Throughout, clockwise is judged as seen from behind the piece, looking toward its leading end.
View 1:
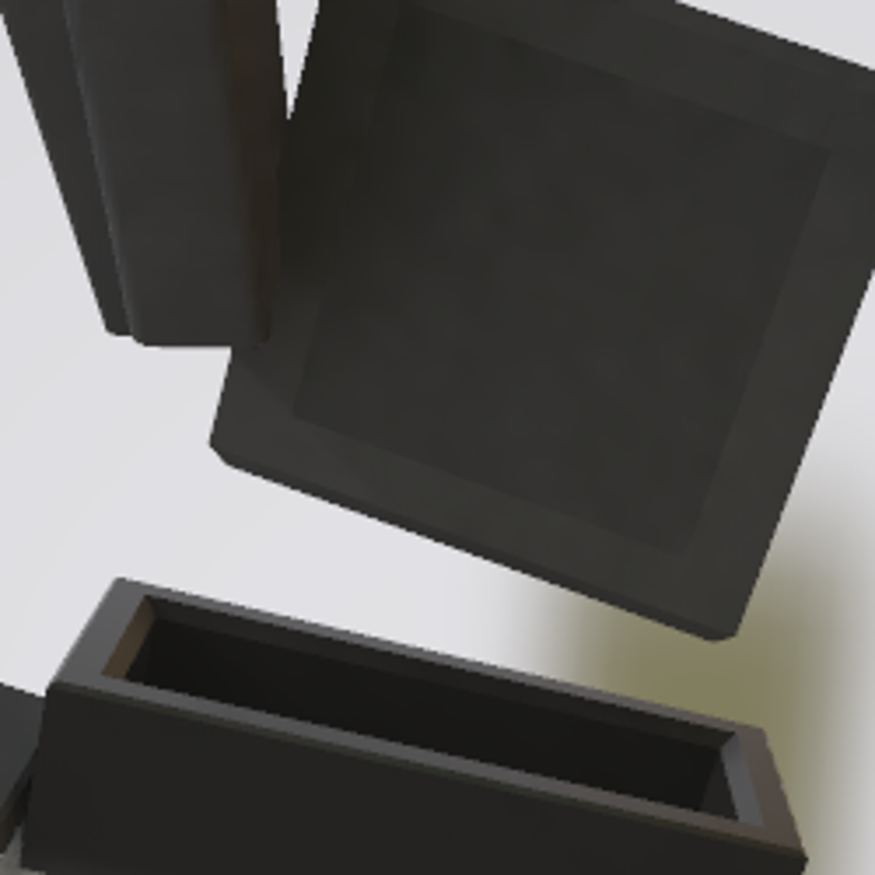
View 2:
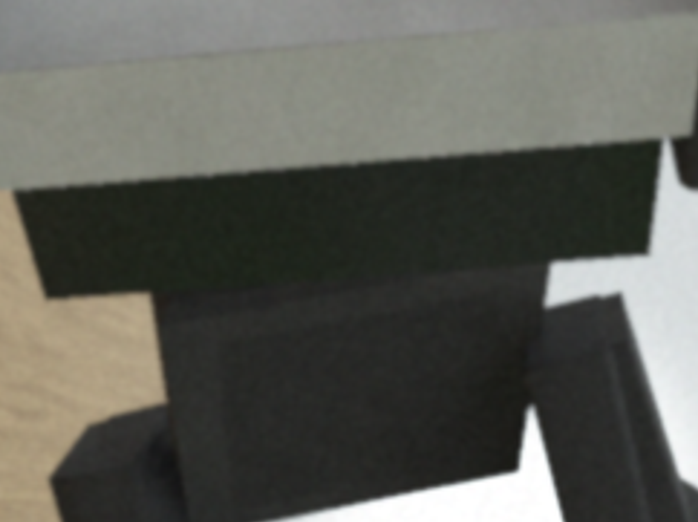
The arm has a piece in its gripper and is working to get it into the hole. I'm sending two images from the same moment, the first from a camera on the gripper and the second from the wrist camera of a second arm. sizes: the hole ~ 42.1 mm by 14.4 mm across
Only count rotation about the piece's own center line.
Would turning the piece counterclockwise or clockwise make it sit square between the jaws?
Counterclockwise
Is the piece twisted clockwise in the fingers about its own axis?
Yes
